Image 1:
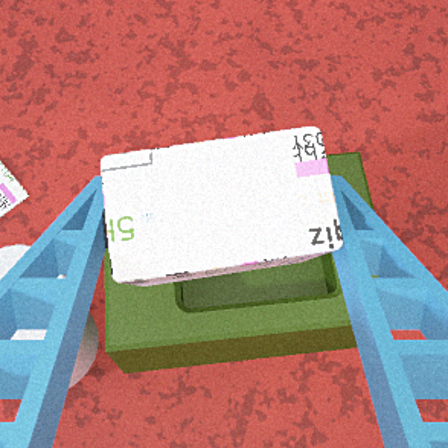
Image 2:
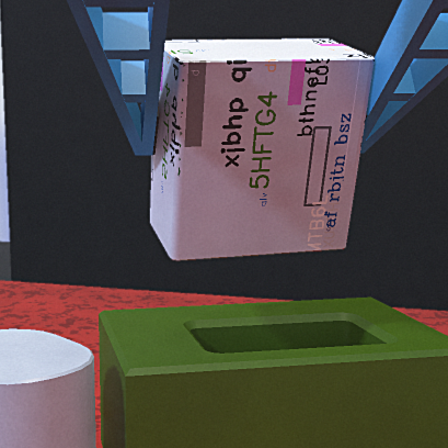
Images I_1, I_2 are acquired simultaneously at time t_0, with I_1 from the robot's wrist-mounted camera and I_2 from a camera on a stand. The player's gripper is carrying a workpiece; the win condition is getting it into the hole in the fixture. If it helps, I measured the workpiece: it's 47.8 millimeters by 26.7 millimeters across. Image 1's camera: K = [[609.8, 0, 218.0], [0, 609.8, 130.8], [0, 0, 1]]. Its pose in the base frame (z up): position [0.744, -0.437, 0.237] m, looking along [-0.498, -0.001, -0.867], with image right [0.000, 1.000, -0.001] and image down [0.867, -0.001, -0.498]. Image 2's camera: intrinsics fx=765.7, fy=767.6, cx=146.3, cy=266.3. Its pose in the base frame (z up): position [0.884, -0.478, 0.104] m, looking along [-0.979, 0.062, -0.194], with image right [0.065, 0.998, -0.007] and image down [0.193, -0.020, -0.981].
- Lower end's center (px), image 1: [216, 227]
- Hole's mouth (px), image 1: [255, 254]
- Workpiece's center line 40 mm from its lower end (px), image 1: [219, 207]
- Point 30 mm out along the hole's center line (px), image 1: [260, 220]
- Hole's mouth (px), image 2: [286, 331]
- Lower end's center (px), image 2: [245, 234]
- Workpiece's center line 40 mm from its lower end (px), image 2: [258, 86]
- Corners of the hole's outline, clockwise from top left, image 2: [187, 322], [348, 313], [394, 340], [212, 351]
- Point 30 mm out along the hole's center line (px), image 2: [289, 224]
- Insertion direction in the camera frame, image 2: [0.01, 0.98, 0.19]
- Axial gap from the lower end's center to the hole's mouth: 27.6 mm
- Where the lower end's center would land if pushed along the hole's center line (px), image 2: [243, 333]
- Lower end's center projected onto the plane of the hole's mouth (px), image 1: [217, 257]
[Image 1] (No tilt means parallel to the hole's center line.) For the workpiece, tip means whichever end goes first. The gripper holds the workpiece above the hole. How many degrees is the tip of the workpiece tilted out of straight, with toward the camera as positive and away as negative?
-15°
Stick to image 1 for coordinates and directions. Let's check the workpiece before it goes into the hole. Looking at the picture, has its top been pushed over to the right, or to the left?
Right
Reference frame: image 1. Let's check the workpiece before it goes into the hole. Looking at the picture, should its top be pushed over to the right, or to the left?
Left
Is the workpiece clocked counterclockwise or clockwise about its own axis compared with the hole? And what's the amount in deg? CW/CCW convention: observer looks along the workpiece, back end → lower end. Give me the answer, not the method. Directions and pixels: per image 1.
Counterclockwise, 3°
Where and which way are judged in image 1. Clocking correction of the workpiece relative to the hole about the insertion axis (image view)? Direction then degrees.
CW 3 deg
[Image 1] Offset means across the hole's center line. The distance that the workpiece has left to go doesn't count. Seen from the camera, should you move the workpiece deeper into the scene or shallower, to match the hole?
Deeper
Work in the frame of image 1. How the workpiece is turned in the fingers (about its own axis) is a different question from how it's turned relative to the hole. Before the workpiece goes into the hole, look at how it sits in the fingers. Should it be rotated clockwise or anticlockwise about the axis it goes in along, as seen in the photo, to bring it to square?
It should be rotated clockwise.
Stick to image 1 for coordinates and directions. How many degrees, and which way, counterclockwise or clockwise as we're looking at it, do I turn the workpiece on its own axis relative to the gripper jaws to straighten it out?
9 degrees clockwise
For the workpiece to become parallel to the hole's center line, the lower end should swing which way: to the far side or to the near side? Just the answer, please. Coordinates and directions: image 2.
Near side
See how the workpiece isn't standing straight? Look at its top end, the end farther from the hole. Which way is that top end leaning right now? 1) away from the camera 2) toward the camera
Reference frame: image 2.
2
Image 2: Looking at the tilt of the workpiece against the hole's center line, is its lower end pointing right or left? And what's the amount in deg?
Left, 4°
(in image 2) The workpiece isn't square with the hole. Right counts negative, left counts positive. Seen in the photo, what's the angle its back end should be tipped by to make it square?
4°
